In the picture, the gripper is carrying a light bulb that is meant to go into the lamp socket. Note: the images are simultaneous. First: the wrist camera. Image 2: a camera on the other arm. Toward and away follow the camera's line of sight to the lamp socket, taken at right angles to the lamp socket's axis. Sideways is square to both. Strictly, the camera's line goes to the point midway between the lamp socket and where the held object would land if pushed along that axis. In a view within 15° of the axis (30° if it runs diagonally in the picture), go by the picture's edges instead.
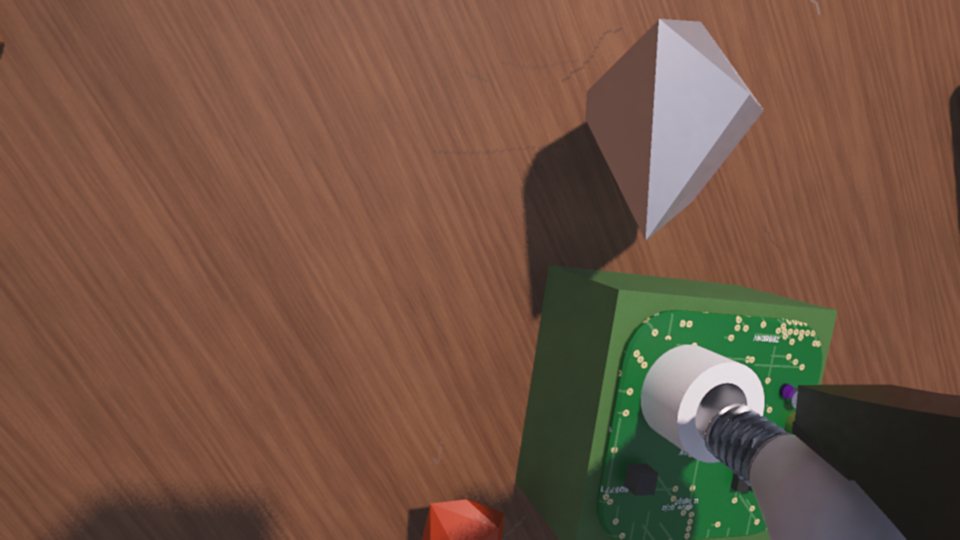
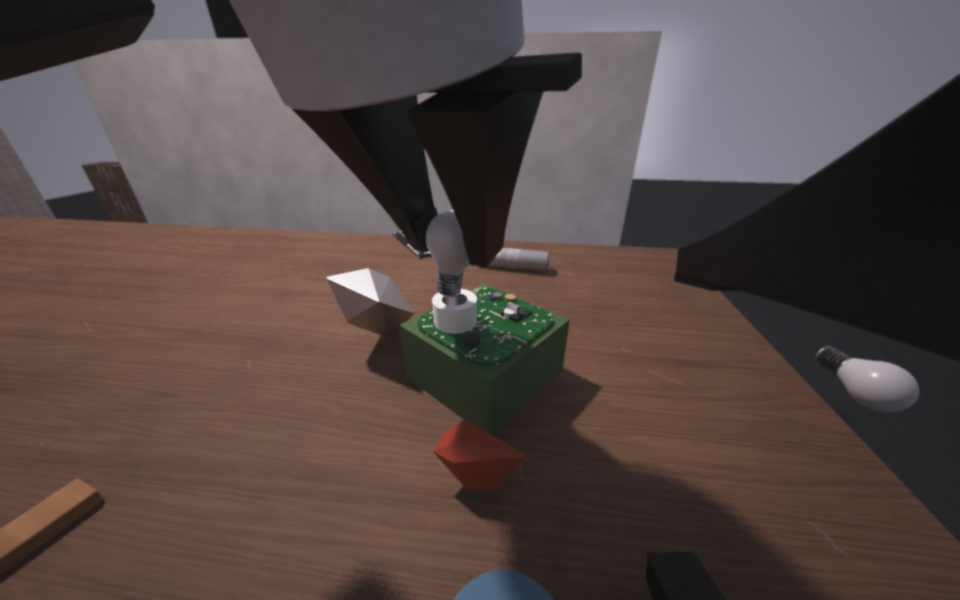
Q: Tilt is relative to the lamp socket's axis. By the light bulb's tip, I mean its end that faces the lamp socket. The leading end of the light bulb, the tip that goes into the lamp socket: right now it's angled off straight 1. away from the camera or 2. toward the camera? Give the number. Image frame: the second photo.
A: 1
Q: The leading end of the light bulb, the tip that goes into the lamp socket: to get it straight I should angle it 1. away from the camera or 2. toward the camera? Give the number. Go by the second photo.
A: 2
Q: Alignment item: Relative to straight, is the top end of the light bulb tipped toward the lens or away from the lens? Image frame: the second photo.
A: The top end is tipped 3° toward the lens.
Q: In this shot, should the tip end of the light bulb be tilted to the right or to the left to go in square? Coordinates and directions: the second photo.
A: It should be tilted to the right.
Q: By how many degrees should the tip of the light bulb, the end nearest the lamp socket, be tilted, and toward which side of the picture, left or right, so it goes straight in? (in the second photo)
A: 8° to the right
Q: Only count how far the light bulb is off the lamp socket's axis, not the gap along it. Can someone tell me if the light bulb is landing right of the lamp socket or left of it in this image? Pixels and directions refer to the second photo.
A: It's landing left of it.
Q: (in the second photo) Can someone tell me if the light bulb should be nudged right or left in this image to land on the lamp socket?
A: It should be nudged right.
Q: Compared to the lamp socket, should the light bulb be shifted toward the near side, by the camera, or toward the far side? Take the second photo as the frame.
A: Toward the far side, 3.2 mm.
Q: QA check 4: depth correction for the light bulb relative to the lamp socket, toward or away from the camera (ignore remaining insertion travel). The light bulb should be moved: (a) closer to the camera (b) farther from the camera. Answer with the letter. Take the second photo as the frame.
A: b
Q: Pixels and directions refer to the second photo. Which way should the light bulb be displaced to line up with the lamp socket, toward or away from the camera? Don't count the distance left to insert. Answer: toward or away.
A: away
